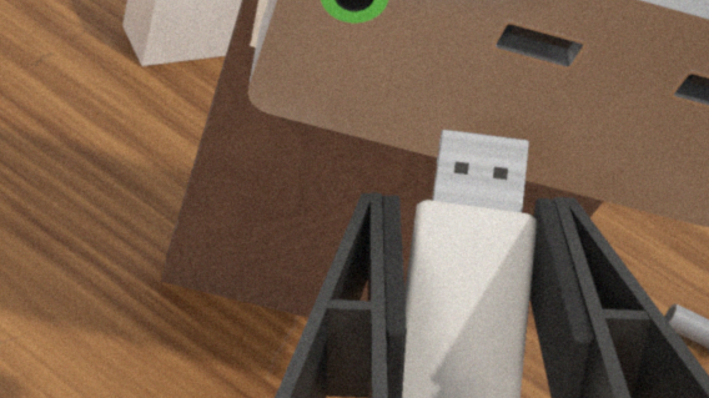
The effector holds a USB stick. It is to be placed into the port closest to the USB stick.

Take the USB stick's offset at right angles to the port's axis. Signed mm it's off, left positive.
9 mm
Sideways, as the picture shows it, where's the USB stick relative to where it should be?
Too far left
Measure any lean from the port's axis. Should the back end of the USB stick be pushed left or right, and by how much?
Right, 9°
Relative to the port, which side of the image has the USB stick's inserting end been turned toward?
Right
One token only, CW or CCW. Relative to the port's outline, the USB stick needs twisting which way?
CW
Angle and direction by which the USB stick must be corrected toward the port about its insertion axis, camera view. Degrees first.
16° clockwise
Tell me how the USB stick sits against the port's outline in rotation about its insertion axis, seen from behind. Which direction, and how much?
Counterclockwise, 16 degrees
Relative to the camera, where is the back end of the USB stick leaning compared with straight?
Away from the camera
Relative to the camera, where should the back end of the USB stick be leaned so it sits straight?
Toward the camera
